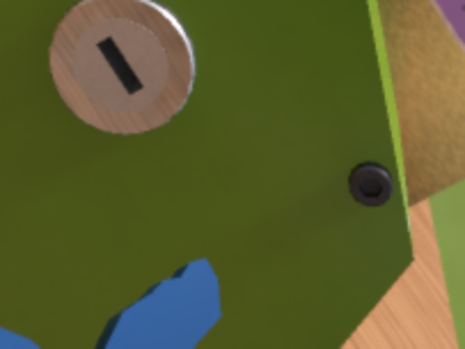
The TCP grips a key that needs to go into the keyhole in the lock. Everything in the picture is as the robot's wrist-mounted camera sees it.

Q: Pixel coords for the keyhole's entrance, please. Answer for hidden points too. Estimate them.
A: (120, 65)
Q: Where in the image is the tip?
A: (204, 271)
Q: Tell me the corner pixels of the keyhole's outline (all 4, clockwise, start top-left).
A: (95, 44), (110, 35), (144, 87), (129, 95)
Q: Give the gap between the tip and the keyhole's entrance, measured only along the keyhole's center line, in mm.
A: 41.1 mm
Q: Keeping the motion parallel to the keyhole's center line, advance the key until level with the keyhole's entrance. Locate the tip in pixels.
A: (236, 122)
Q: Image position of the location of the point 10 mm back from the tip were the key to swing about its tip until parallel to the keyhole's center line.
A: (194, 322)
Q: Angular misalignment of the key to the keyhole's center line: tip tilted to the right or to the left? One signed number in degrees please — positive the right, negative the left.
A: 19
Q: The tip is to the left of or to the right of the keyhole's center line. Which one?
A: right
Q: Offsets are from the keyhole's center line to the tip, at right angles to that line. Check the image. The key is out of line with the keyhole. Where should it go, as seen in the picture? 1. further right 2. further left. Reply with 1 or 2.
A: 2
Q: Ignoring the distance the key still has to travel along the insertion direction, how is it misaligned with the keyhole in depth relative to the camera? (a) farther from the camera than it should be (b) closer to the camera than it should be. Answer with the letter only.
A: a
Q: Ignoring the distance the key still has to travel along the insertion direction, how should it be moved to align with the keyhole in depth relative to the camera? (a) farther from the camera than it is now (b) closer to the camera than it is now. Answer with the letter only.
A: b
